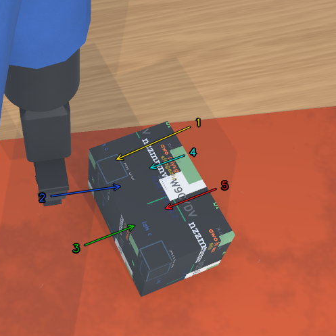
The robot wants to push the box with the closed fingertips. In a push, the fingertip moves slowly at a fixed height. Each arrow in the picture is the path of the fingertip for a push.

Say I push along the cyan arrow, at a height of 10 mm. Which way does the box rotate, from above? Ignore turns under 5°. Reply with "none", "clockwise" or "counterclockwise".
counterclockwise
